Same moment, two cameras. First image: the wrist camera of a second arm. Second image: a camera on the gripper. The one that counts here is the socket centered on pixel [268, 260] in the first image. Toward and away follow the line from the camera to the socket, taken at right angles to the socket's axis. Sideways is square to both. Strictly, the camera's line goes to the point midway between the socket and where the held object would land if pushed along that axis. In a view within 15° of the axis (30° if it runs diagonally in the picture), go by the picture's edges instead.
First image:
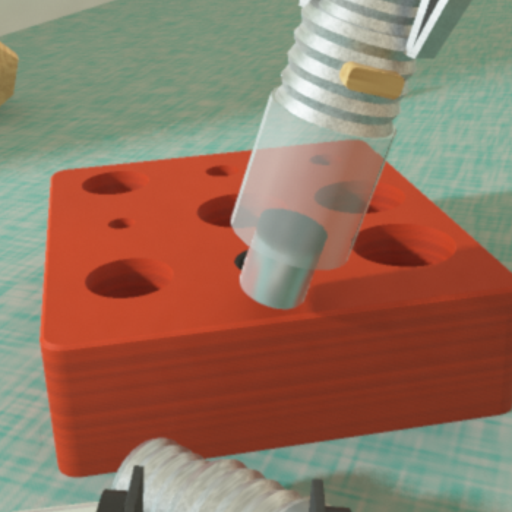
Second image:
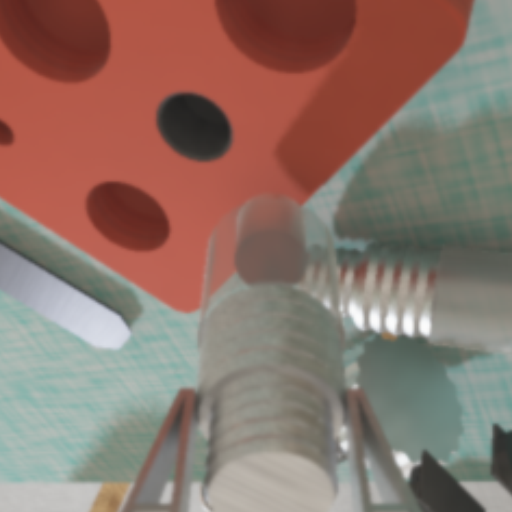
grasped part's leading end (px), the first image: (271, 290)
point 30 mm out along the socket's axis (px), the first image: (264, 159)
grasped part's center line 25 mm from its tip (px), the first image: (302, 202)
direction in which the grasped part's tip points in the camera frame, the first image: [-0.26, 0.88, 0.39]
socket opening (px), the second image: (194, 127)
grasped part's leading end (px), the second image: (271, 221)
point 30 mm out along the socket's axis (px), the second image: (148, 206)
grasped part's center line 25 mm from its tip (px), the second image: (271, 277)
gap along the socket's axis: 6 mm
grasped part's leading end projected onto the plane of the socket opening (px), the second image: (277, 207)
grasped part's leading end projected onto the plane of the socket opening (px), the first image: (272, 309)

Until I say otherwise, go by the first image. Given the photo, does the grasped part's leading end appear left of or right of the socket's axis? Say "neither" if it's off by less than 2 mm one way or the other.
neither

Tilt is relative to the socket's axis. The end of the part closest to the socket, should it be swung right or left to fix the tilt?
It should be swung right.

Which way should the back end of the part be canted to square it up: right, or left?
It should be canted left.

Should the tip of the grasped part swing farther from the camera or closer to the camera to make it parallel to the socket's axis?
closer

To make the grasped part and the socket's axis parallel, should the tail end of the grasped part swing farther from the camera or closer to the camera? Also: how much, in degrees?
3 degrees farther

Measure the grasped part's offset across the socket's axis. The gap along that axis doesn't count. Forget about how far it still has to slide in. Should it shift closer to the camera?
No
